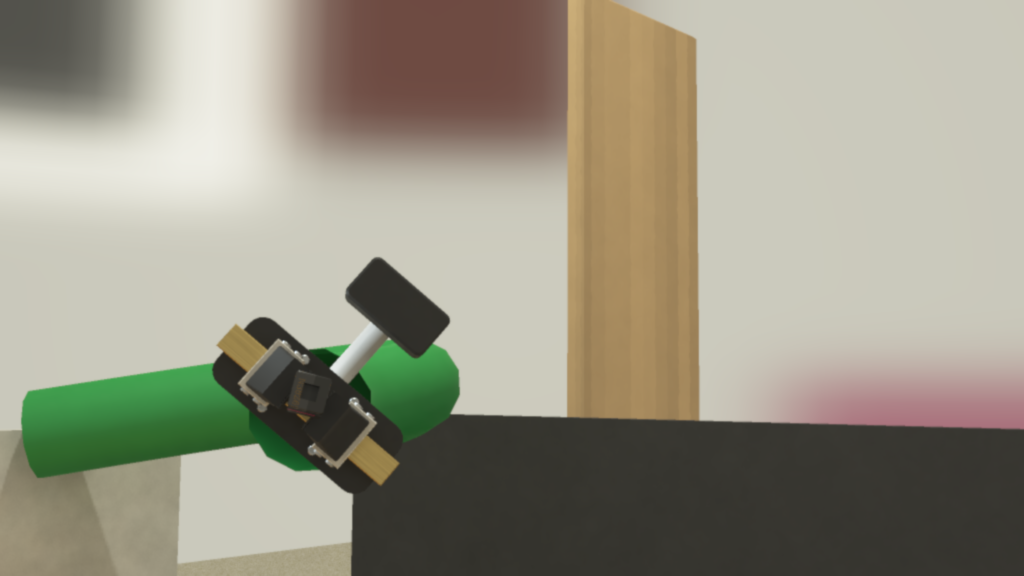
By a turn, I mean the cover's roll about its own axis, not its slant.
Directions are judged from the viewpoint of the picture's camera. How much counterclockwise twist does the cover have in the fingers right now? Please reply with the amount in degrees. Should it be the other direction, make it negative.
+26.0
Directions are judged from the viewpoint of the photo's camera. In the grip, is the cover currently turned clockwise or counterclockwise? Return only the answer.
Counterclockwise
